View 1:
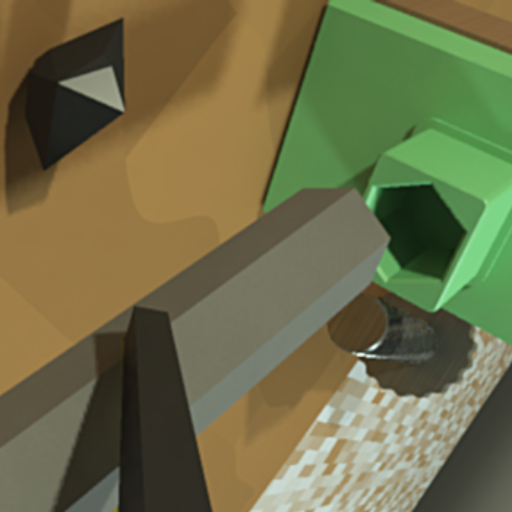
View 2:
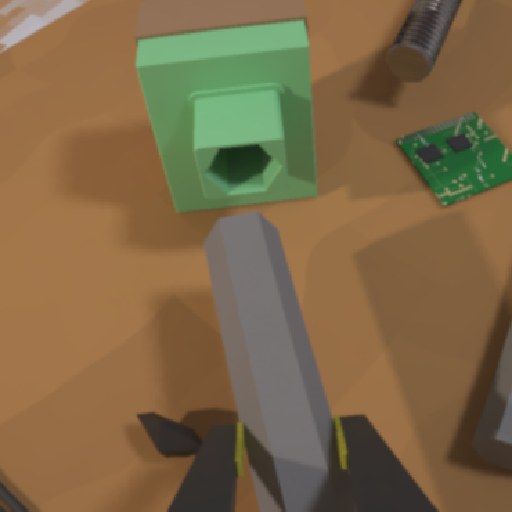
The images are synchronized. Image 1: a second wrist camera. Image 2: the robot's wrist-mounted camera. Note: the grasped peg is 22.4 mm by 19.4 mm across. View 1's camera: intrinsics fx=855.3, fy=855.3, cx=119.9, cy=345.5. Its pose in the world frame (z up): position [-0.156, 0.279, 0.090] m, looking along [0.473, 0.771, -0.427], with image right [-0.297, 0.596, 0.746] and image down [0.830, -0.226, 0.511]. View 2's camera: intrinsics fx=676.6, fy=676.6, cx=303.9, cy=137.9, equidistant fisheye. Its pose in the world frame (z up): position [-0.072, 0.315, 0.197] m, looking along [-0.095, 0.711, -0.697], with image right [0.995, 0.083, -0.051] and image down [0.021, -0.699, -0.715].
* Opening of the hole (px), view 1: (407, 234)
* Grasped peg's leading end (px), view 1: (336, 236)
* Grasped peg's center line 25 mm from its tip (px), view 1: (262, 293)
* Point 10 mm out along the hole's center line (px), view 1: (386, 249)
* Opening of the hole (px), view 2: (243, 170)
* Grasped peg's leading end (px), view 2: (240, 235)
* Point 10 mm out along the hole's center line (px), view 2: (244, 194)
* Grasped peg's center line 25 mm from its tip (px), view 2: (257, 305)
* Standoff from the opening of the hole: 19.5 mm
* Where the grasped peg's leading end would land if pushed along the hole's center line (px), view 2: (237, 187)
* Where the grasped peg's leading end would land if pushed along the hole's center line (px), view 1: (381, 207)
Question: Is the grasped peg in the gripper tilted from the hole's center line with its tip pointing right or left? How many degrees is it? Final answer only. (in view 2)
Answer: 7° left
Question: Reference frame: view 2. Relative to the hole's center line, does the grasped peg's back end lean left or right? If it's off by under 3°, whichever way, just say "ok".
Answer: Right
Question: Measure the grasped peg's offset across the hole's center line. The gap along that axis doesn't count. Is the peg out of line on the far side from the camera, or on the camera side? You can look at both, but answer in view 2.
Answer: On the far side from the camera, 7.3 mm.
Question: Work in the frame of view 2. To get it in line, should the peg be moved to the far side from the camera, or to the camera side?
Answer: To the camera side, 7.3 mm.
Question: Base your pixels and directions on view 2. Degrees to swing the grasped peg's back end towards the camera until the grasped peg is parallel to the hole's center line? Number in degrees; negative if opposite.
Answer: 0
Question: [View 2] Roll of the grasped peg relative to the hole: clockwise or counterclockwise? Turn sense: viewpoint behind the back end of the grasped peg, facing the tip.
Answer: Clockwise
